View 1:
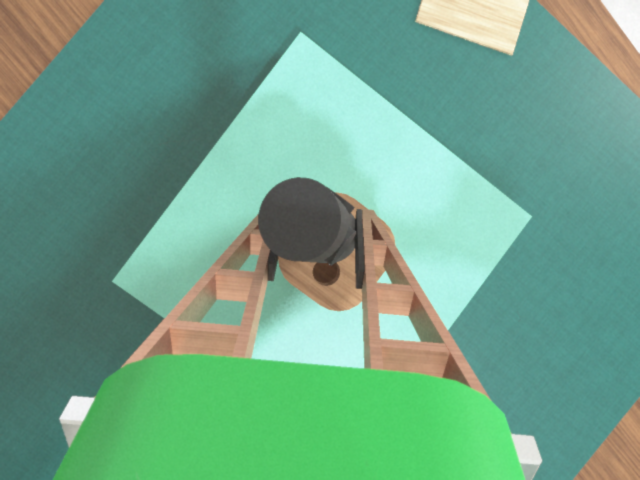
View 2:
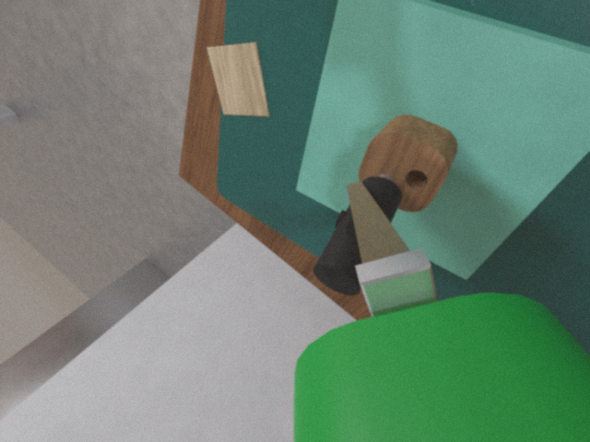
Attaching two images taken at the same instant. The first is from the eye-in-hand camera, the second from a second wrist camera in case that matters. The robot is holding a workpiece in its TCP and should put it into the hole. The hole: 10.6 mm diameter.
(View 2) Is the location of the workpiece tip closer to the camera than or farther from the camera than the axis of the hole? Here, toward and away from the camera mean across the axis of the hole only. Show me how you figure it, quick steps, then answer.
Leading end at x=386, y=180, hole at x=416, y=179
Gap along the axis ≈ 1.4 mm
Pushed straight in, it lands at x=387, y=179
Its miss has a component of 14.0 px farther from the camera
Scale that way ≈ 1.75 px/mm
Offset = 14.0 / 1.75 = 8.0 mm
=> farther
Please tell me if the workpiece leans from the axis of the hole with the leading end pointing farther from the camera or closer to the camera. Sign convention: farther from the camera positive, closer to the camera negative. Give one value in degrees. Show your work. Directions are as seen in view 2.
If it were straight, the workpiece would be seen about 32° from end-on
It's seen about 46° from end-on
Its back end leans 46 - 32 = 14° farther from the camera, so its leading end points closer to the camera
=> -14
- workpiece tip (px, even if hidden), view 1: x=332, y=234
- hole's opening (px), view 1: x=326, y=272
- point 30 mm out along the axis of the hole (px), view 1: x=336, y=281
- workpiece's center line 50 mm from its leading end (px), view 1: x=308, y=223
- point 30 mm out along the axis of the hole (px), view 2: x=398, y=210
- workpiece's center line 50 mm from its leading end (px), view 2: x=348, y=255
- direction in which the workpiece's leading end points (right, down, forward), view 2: [0.48, -0.73, 0.49]
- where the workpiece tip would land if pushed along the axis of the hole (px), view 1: x=332, y=234
